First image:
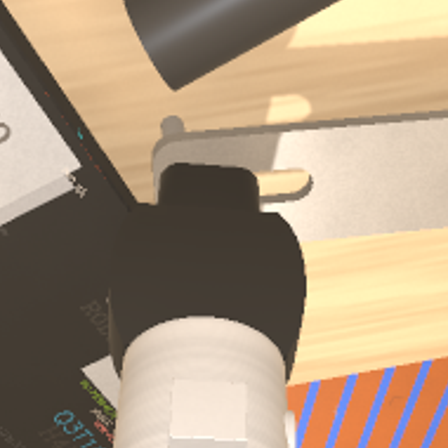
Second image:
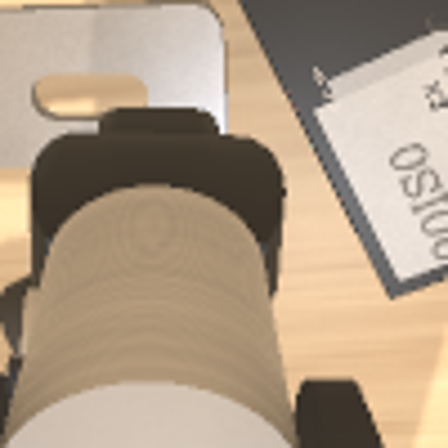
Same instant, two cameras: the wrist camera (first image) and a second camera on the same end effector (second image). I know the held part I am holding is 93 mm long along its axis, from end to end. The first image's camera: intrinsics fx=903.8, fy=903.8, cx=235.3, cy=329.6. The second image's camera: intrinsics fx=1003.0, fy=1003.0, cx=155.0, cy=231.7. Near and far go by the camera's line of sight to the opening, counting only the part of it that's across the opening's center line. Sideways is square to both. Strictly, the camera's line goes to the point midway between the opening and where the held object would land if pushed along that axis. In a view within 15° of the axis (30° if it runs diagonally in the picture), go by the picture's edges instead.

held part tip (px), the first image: (209, 180)
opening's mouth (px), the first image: (265, 187)
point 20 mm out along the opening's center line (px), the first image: (283, 244)
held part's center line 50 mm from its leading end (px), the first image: (204, 356)
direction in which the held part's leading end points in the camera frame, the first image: [-0.01, -0.69, 0.73]
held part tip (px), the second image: (158, 128)
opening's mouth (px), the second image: (89, 97)
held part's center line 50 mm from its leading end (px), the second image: (155, 264)
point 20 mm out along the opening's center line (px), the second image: (60, 141)
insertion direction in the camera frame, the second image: [0.16, -0.45, 0.88]
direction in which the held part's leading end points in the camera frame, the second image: [0.01, -0.42, 0.91]
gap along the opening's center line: 3 mm
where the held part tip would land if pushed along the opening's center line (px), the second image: (161, 122)
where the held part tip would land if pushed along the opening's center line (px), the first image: (207, 173)
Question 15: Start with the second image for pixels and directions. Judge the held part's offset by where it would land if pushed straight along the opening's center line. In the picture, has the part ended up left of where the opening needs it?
No
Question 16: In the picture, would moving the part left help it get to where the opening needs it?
Yes
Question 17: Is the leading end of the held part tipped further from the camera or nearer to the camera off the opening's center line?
further
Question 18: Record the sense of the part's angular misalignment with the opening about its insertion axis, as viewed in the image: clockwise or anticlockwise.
clockwise
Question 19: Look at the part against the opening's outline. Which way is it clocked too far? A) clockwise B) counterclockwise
A
